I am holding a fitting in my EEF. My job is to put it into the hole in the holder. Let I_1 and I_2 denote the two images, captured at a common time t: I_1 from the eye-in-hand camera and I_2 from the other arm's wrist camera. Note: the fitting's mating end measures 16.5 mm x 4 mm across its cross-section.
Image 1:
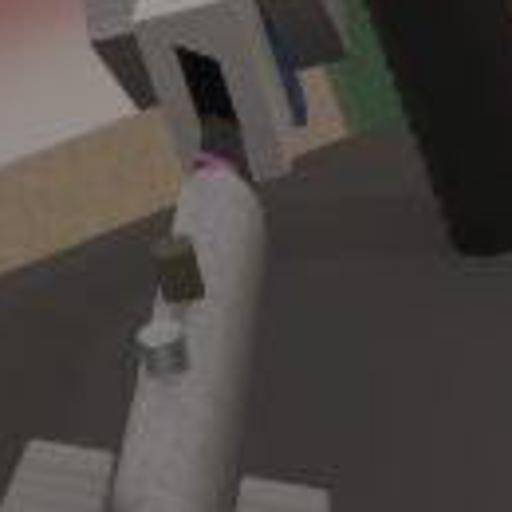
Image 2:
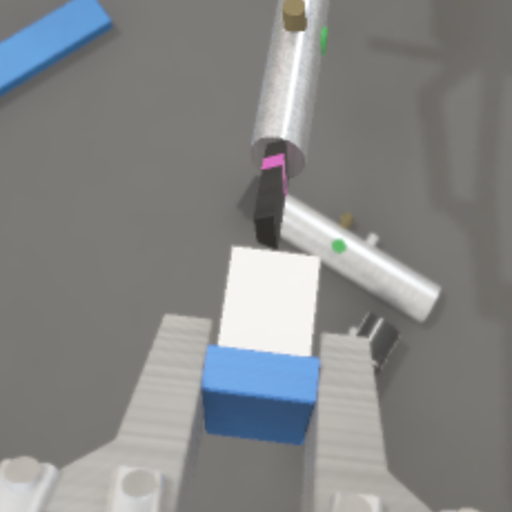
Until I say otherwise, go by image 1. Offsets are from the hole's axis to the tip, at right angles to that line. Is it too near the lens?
No
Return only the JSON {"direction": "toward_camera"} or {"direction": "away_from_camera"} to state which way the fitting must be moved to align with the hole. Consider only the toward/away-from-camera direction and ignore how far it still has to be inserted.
{"direction": "toward_camera"}
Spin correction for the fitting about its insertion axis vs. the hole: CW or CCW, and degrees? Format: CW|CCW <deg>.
CCW 5
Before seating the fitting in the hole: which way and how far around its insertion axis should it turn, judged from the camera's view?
counterclockwise 5°
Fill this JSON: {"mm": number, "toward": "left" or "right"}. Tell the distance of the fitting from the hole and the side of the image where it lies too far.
{"mm": 4.5, "toward": "right"}
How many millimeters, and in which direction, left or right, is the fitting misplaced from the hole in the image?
4.5 mm, right
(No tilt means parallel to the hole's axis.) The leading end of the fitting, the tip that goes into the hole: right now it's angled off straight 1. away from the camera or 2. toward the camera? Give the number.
2
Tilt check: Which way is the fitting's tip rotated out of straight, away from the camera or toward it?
The tip is rotated 2° toward the camera.
